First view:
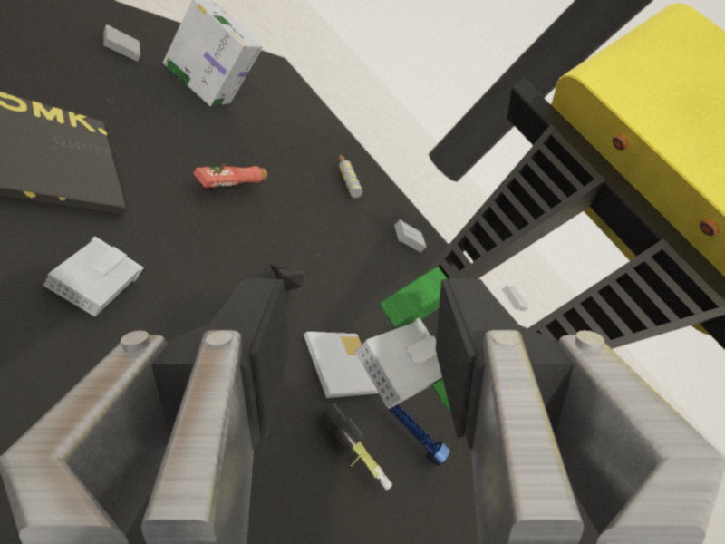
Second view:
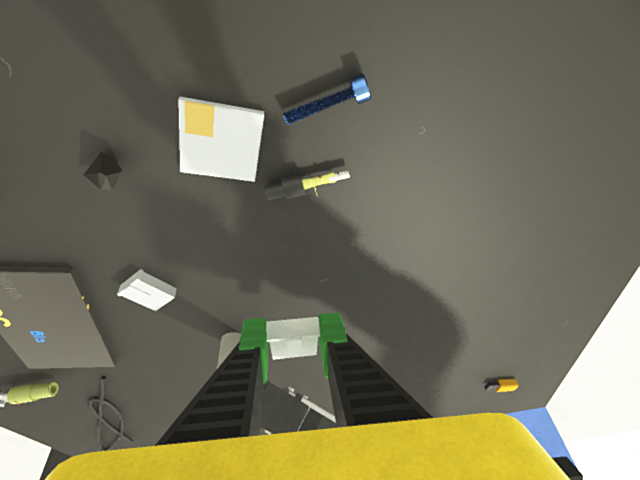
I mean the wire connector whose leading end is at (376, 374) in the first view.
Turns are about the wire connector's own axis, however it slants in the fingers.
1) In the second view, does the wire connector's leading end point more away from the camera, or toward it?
Away
